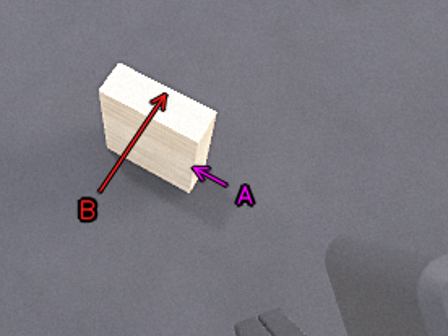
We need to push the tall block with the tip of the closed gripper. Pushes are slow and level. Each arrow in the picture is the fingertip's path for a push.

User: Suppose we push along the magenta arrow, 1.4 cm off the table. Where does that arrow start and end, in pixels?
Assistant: From (225, 185) to (194, 167)

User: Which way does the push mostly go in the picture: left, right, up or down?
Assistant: left

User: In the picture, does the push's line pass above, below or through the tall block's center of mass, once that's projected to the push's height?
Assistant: Through it

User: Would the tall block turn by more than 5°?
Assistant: No.
